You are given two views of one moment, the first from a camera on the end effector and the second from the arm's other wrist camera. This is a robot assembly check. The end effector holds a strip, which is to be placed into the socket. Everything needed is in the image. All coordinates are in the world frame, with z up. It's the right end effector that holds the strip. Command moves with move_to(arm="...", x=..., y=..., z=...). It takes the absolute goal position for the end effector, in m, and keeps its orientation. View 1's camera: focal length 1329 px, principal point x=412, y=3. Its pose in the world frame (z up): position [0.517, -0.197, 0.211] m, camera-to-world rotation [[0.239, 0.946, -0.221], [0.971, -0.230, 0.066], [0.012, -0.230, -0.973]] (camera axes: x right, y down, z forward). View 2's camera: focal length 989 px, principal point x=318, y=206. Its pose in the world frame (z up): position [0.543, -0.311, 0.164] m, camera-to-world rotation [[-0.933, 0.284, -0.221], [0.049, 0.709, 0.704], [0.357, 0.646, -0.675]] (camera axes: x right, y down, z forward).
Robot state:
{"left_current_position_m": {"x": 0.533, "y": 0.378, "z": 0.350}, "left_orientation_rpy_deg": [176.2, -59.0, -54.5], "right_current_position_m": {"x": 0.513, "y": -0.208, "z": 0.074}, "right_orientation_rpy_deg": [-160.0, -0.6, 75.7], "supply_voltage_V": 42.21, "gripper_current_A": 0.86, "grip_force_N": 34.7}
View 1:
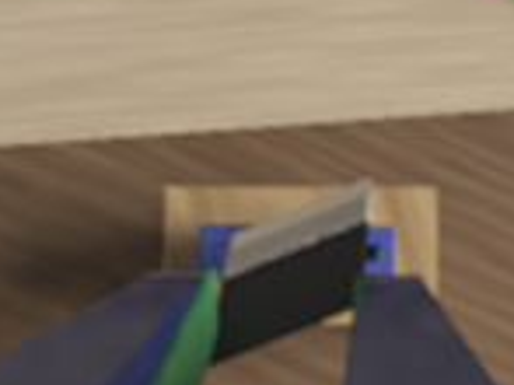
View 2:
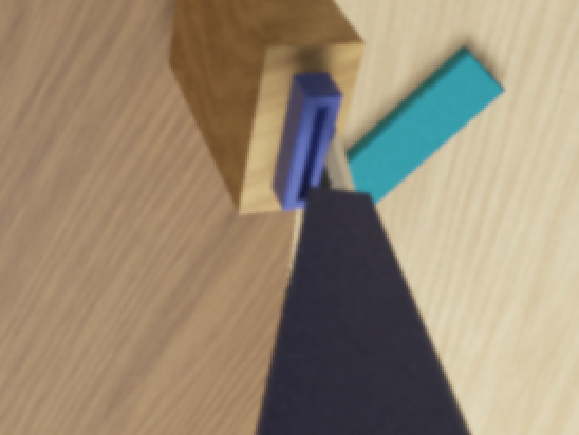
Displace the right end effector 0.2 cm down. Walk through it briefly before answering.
Now at {"x": 0.513, "y": -0.208, "z": 0.074}
Move by {"x": 0.000, "y": 0.000, "z": -0.002}
x: 0.513 + 0.000 = 0.513
y: -0.208 + 0.000 = -0.208
z: 0.074 - 0.002 = 0.072
Final answer: move_to(arm="right", x=0.513, y=-0.208, z=0.072)

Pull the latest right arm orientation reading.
[-160.0, -0.6, 75.7]

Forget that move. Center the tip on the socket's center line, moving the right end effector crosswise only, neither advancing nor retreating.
move_to(arm="right", x=0.517, y=-0.210, z=0.074)
